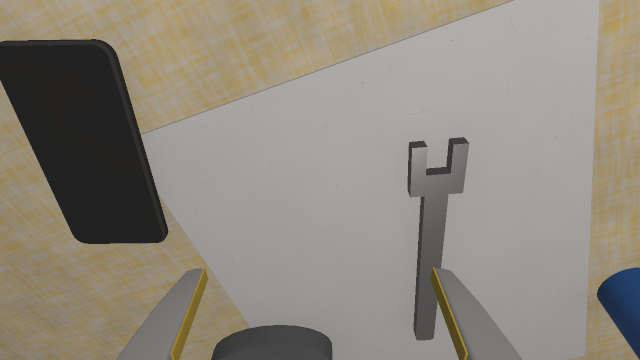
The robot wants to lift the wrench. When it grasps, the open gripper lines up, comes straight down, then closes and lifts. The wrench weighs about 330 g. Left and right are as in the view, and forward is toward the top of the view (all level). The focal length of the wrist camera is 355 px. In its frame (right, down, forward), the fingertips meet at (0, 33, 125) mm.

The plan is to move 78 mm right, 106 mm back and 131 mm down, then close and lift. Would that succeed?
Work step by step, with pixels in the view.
Open fingertips: (366, 250) and (462, 249)
Their height above the table: 8 mm
Way in: clear.
The fingers overlap it by 3 mm from their tips.
Width at the pads: 17 mm
Once gripped, the pads press on it head-on.
Weight: about 330 g
Center of mass: (430, 247), 1 mm horizontally from the middle of where it's gripped
The pads can hold that.
Answer: Yes
